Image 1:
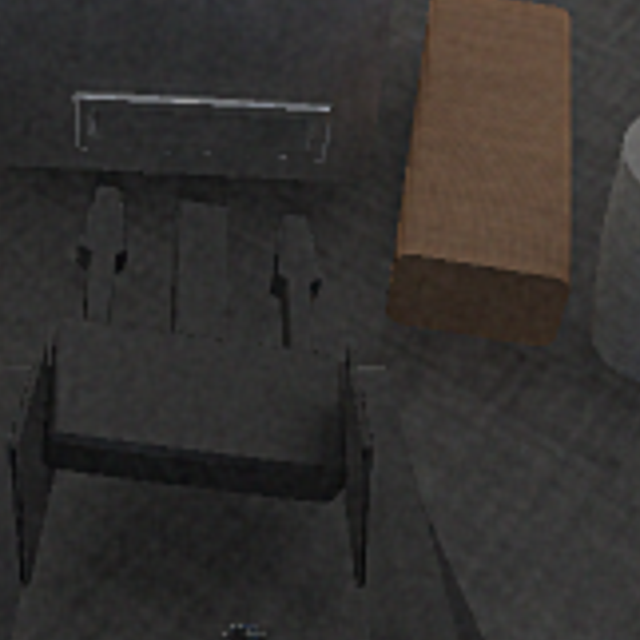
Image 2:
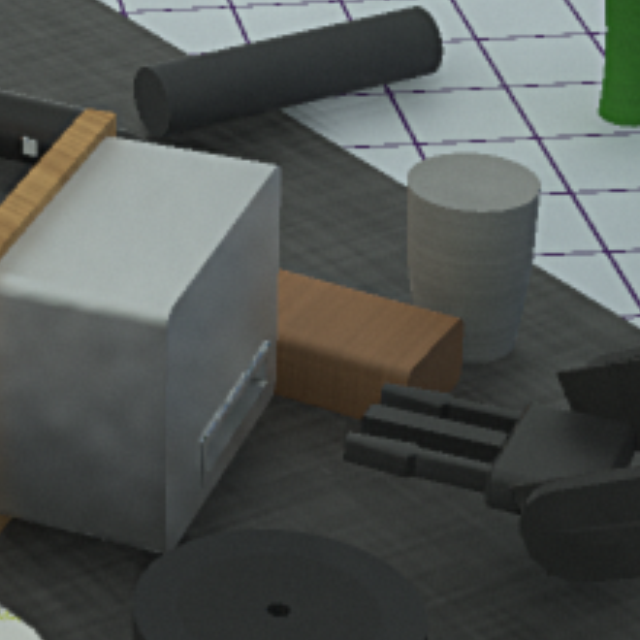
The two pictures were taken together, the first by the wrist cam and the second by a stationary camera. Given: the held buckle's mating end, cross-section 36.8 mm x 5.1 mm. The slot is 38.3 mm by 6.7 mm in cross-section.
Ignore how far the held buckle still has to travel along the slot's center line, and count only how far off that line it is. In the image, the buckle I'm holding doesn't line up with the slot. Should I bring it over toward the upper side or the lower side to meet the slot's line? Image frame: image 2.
lower
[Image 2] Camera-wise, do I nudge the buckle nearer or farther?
farther
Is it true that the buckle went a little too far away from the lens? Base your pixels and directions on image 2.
No
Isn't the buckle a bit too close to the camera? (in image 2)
Yes
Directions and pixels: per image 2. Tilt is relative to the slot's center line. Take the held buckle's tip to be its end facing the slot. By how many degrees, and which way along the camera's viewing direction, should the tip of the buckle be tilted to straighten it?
2° away from the camera
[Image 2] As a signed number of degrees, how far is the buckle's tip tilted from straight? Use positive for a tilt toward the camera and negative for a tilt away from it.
+2°
